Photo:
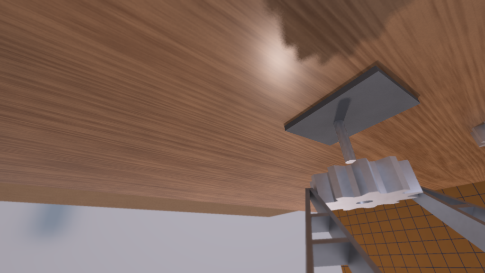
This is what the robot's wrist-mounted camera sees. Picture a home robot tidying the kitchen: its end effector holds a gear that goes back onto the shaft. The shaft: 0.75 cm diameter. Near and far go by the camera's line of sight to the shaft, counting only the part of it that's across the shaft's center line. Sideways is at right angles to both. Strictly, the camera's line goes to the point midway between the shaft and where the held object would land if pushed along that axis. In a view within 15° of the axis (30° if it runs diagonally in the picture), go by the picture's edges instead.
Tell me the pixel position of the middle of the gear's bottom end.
(355, 174)
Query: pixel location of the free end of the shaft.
(351, 161)
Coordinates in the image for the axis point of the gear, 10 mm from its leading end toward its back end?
(361, 193)
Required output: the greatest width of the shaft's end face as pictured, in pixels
12
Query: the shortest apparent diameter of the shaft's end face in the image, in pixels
3
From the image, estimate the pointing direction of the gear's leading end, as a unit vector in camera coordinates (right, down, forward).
[-0.06, -0.87, 0.48]
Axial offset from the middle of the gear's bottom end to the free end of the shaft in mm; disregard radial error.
18.6 mm
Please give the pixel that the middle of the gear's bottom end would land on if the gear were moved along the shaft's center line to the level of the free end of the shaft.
(344, 142)
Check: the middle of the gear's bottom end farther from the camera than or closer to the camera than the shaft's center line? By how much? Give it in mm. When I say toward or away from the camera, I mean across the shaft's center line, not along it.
Unclear from this view: probably between 40.0 mm closer and 30.0 mm closer. I'd look again from closer, or from another side.
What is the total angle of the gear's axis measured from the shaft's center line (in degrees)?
0
